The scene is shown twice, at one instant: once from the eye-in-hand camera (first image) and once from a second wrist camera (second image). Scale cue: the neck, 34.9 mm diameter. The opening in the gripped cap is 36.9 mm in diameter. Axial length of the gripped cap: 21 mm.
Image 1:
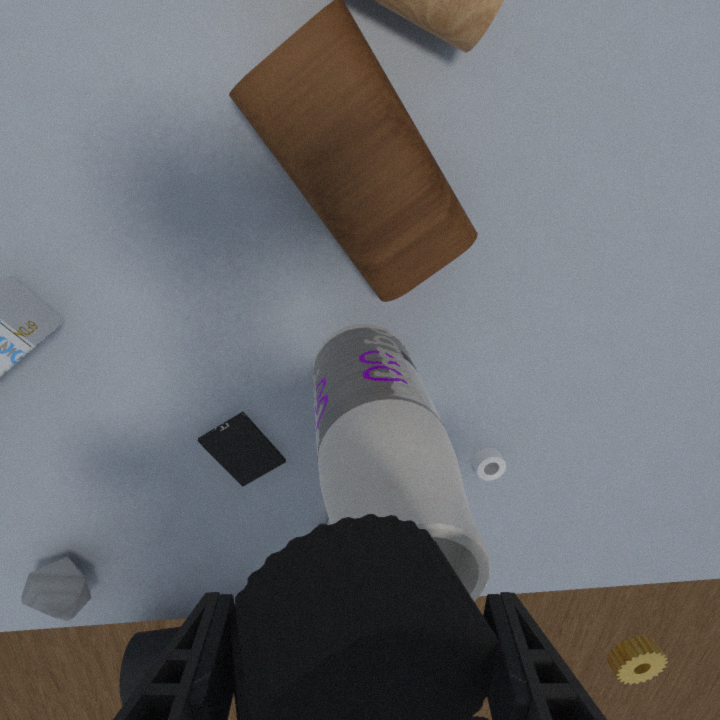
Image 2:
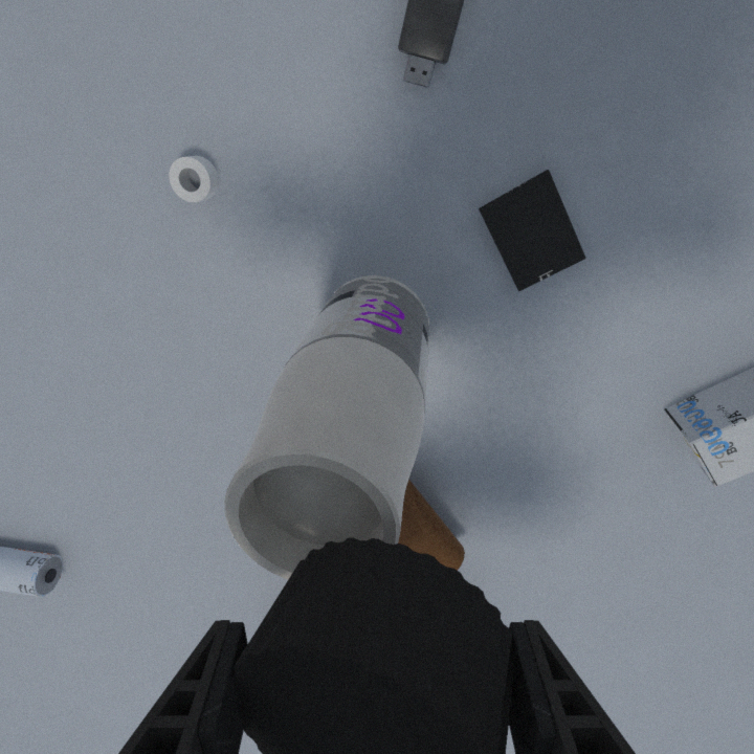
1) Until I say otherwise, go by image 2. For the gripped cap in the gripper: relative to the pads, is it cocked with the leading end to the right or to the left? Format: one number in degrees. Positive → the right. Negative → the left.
+20

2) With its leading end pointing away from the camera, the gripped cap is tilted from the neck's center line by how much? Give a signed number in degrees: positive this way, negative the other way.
-3

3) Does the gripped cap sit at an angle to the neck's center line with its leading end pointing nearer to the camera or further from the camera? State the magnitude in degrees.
3° nearer

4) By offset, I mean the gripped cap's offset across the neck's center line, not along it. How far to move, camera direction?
8.7 mm toward the camera.
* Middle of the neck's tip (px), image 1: (417, 583)
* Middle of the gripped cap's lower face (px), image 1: (342, 602)
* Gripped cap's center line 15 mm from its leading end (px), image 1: (370, 680)
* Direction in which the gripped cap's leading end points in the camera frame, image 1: [-0.34, -0.42, 0.85]
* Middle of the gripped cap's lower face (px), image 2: (395, 628)
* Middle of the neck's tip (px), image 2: (310, 525)
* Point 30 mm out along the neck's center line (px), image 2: (259, 678)
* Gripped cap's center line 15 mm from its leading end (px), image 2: (366, 711)
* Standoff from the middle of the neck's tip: 11.4 mm
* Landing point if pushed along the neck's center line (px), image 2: (400, 577)
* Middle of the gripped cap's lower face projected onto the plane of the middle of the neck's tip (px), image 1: (337, 553)

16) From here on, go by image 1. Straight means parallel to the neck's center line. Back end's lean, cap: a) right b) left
a

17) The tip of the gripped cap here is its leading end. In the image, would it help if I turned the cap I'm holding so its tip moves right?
Yes
